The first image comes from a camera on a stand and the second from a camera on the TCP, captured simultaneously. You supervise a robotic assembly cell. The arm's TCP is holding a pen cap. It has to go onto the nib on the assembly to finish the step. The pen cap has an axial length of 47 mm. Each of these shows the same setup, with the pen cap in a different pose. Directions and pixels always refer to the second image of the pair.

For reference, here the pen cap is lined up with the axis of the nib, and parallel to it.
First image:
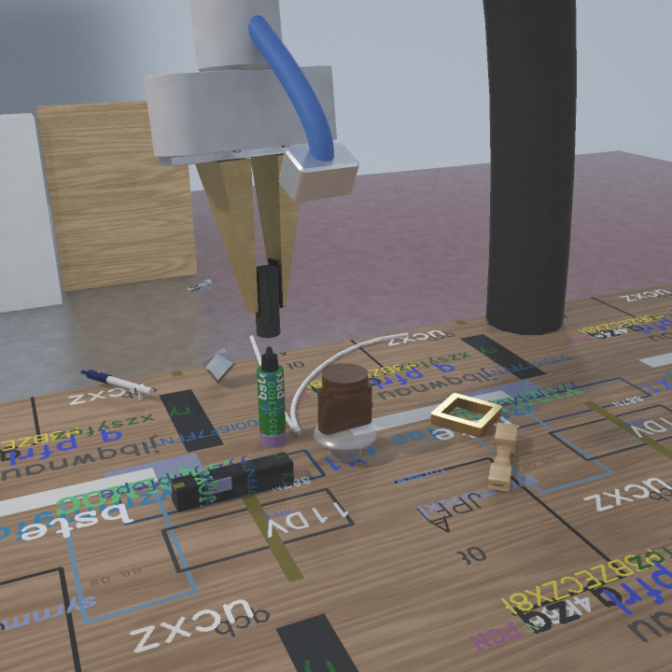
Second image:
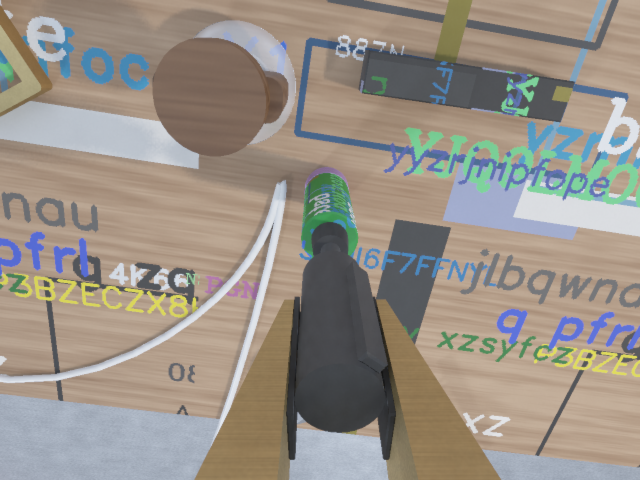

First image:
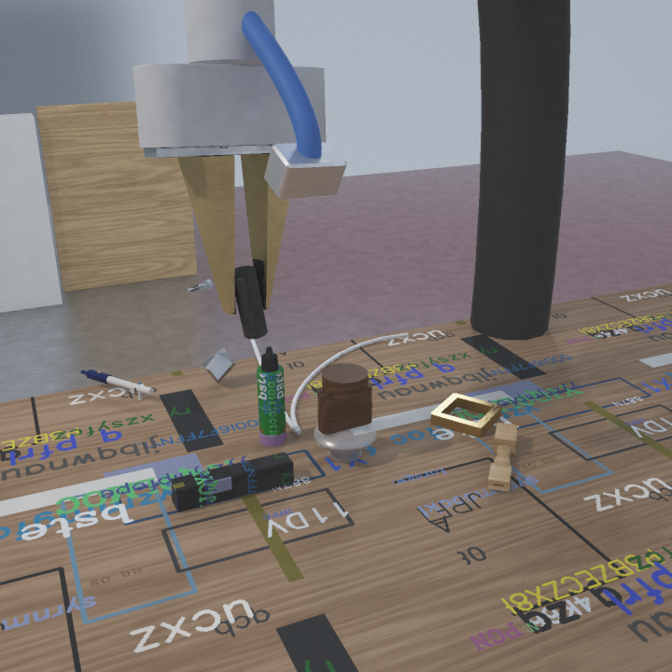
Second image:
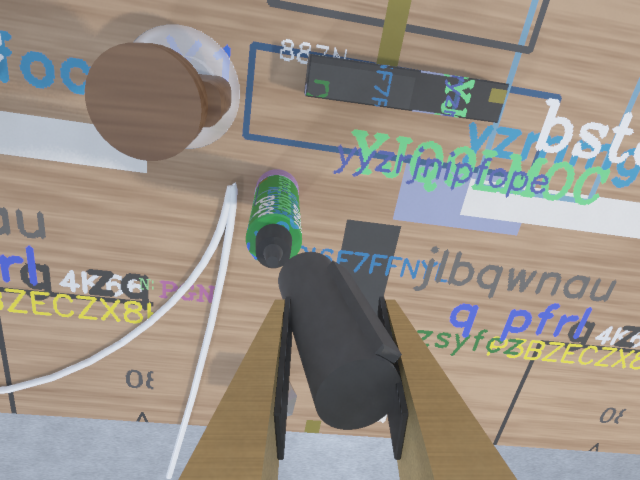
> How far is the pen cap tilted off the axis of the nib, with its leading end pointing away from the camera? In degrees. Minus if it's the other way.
1

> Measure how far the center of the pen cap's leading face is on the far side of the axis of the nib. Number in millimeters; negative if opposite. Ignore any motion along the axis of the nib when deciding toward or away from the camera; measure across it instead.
-1.2
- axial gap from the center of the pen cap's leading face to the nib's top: 13.1 mm

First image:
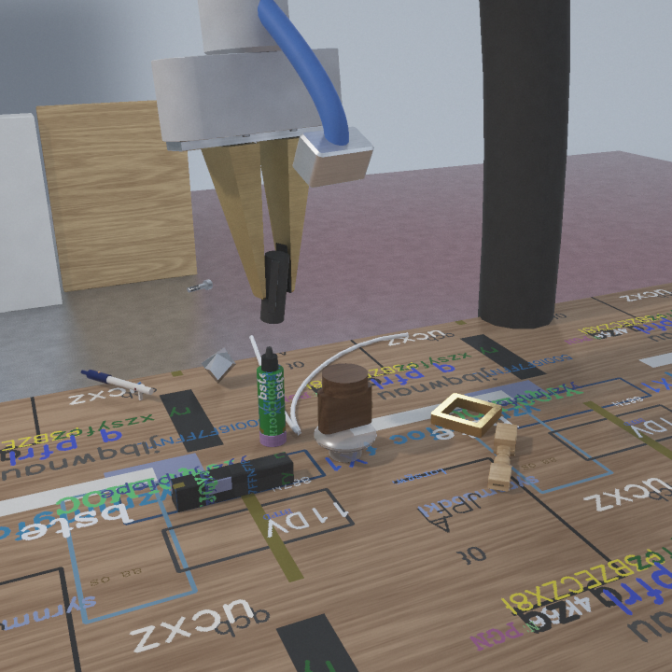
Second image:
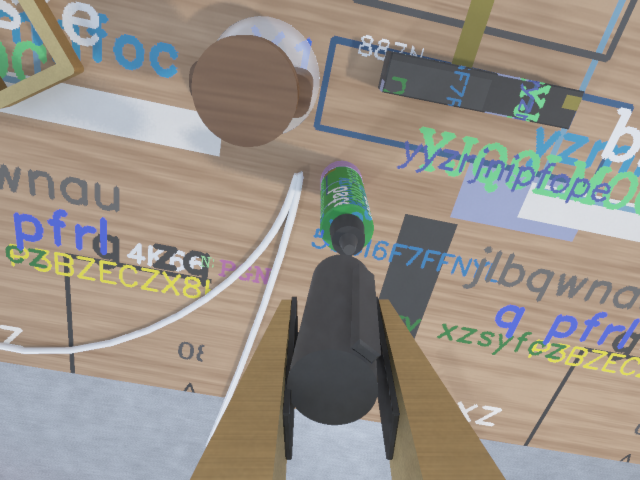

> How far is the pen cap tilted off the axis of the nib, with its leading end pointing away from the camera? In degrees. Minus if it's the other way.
6

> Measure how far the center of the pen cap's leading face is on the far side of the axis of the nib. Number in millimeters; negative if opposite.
-0.4
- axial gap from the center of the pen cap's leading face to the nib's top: 20.4 mm

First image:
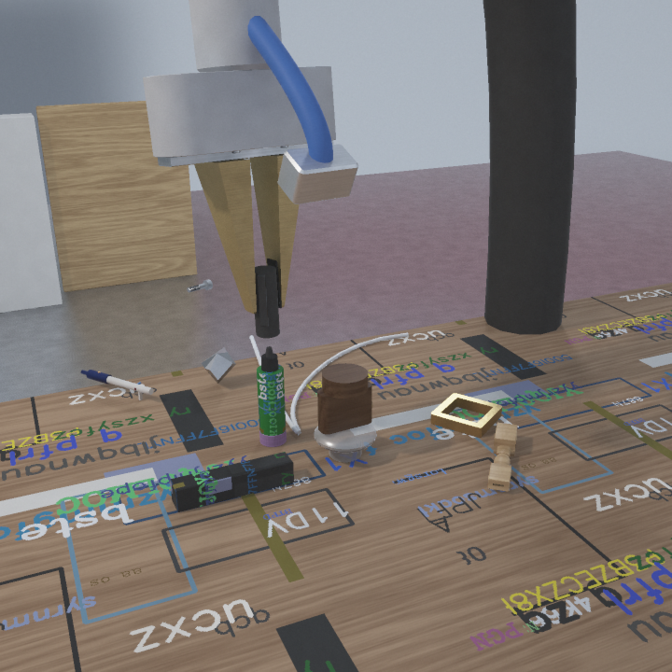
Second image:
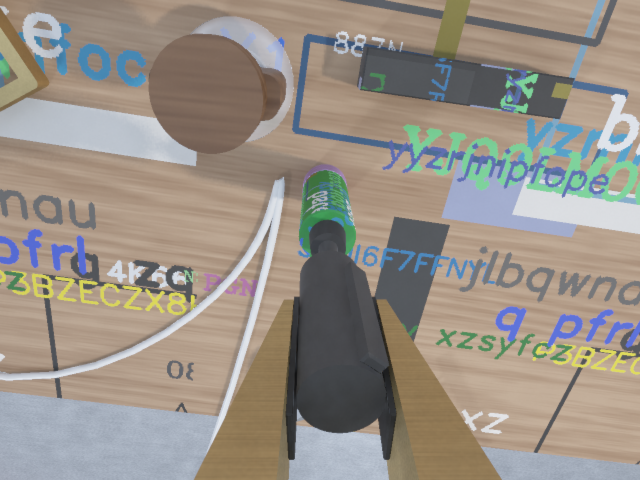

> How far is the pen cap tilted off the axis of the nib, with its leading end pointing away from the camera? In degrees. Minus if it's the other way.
0

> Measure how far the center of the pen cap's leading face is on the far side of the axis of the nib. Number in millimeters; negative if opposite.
0.6
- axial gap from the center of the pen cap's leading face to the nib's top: 10.2 mm

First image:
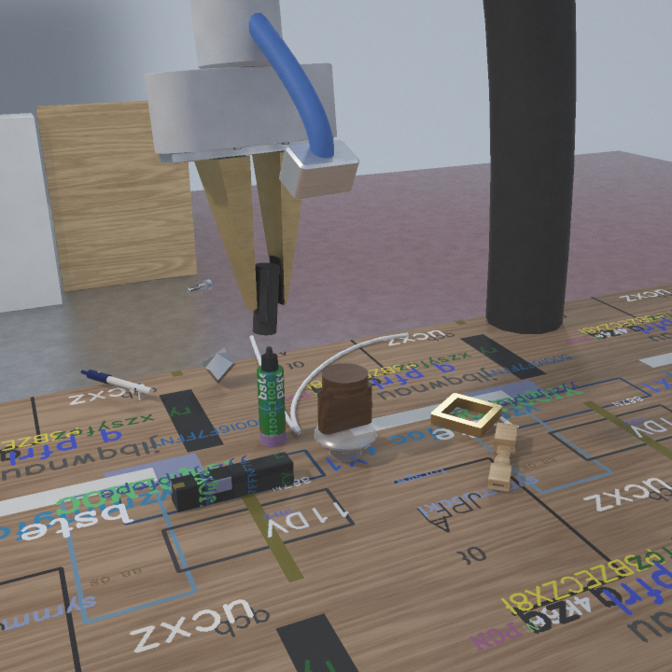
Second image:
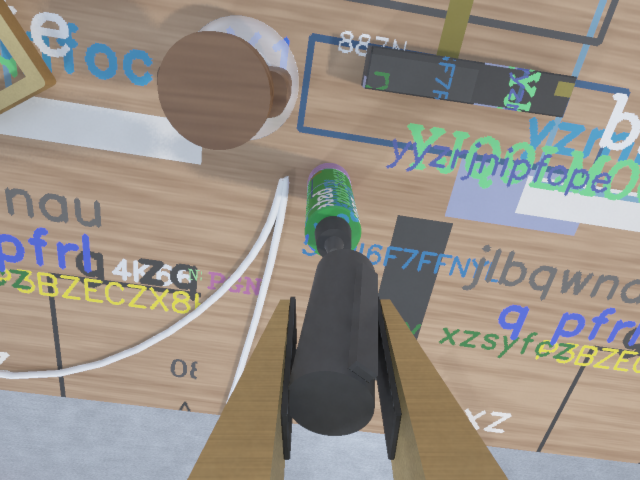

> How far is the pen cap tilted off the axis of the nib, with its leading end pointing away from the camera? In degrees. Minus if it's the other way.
-2

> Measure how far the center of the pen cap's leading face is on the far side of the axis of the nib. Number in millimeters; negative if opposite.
1.0
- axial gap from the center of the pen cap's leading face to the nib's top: 12.1 mm

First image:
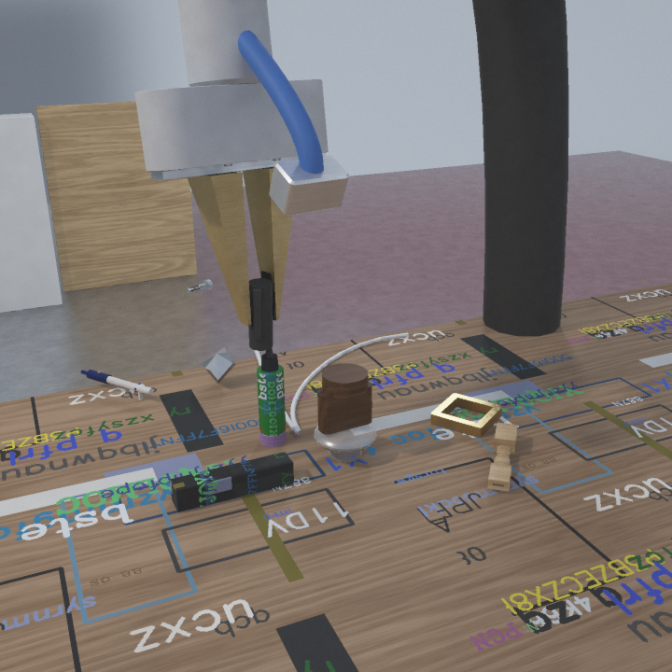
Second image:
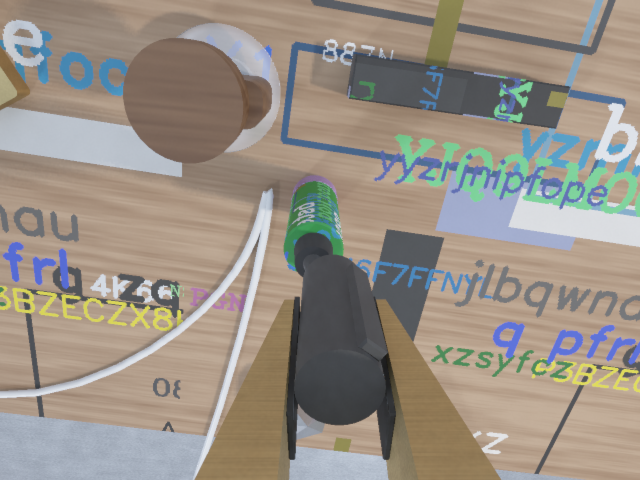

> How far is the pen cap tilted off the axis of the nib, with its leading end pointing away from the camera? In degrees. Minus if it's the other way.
3

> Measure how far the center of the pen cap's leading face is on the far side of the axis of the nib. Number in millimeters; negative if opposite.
1.6
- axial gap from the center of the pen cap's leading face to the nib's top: 2.1 mm
